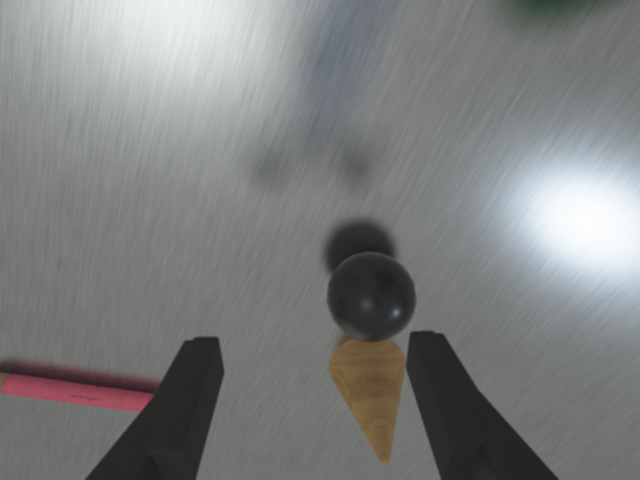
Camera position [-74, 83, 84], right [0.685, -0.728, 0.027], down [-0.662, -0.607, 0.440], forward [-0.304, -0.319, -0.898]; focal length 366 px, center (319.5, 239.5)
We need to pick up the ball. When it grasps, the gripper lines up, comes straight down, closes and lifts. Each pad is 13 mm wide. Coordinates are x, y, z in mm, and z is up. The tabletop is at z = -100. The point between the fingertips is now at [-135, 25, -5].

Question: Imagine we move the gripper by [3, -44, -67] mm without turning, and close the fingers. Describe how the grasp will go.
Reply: It's held firmly, and lifts cleanly.

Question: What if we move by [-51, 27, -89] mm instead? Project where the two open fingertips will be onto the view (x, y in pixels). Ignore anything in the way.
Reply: [160, 266] and [267, 264]

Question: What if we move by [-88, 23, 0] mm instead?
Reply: [27, 458] and [187, 452]
